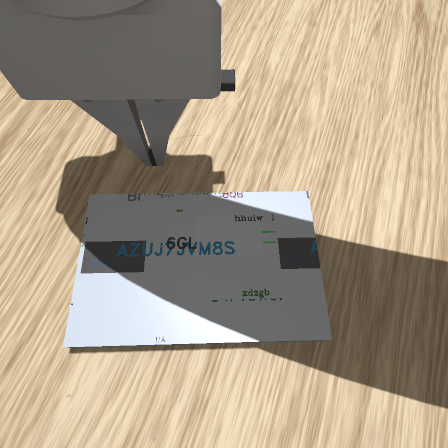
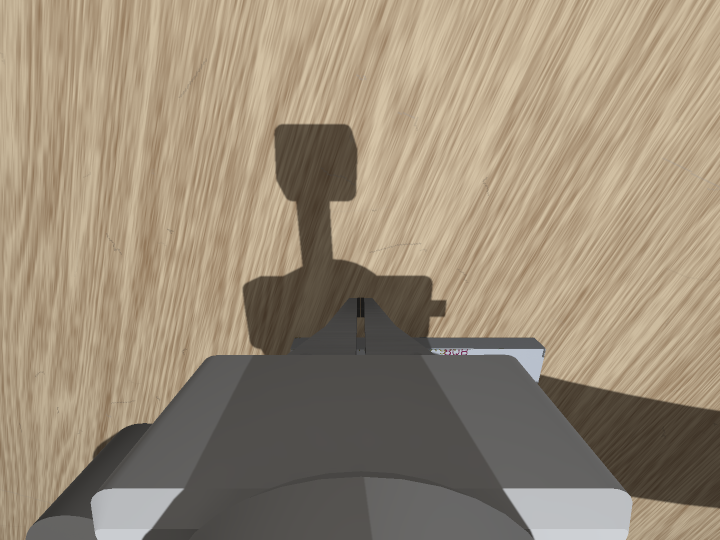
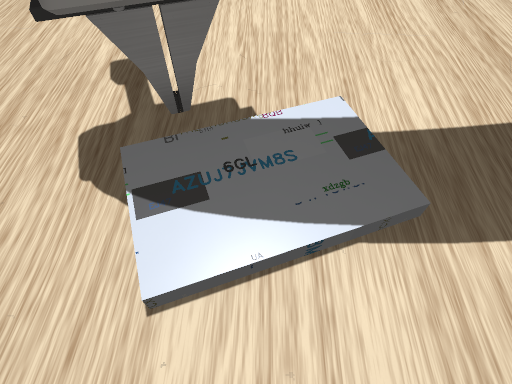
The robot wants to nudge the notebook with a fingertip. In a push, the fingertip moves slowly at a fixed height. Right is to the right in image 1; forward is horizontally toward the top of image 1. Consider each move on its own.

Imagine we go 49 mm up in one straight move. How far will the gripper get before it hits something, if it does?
All the way

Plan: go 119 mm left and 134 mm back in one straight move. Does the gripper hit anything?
Yes

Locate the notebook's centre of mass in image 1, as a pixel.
(200, 263)

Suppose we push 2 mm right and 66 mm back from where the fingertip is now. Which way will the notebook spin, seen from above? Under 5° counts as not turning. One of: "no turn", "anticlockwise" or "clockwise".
anticlockwise

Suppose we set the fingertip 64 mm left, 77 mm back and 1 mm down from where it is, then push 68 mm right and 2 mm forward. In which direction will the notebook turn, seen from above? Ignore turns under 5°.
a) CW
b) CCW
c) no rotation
c

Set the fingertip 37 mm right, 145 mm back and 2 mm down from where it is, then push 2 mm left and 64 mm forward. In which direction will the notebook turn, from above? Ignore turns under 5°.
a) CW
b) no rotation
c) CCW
b

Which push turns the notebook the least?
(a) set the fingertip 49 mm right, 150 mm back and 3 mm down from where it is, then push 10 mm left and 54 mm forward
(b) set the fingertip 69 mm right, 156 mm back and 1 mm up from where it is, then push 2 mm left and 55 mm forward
(a)

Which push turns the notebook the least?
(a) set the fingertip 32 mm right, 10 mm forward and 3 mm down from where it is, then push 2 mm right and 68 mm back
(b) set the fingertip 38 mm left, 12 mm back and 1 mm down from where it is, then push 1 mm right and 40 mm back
(a)

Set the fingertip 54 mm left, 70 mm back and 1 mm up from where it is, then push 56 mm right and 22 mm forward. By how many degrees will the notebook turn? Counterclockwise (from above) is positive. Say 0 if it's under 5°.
-15

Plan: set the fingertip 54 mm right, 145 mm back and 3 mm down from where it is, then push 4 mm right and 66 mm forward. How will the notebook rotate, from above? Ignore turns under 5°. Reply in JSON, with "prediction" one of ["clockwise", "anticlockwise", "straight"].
{"prediction": "anticlockwise"}
